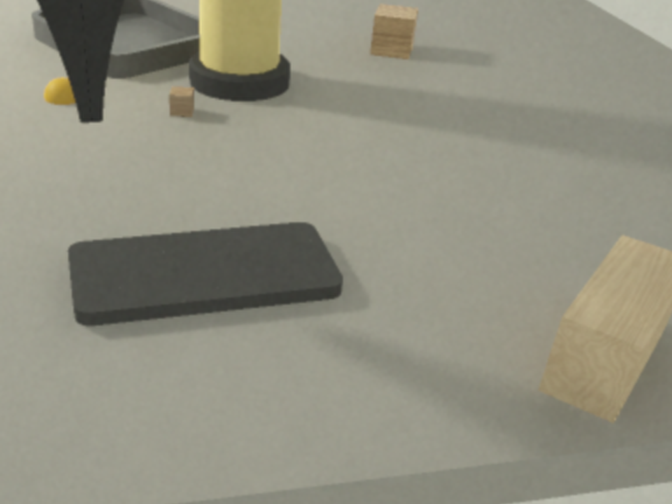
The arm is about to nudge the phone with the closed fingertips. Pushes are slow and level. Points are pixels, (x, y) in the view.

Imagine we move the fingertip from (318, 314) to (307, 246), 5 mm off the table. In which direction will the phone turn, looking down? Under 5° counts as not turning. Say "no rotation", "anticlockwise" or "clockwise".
anticlockwise
